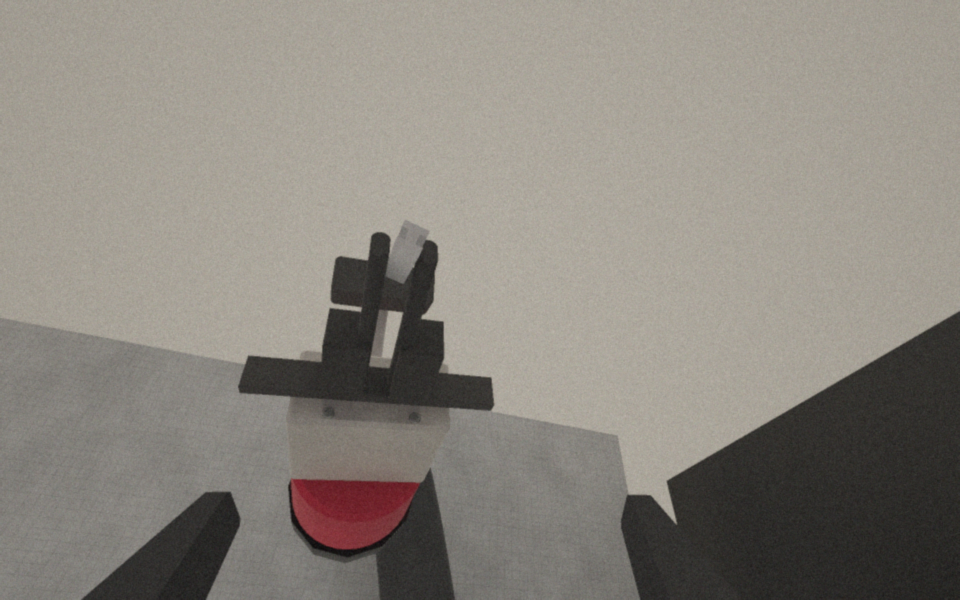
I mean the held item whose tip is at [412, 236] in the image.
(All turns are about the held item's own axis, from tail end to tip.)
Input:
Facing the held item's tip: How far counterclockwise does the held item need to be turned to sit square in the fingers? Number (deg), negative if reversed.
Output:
16
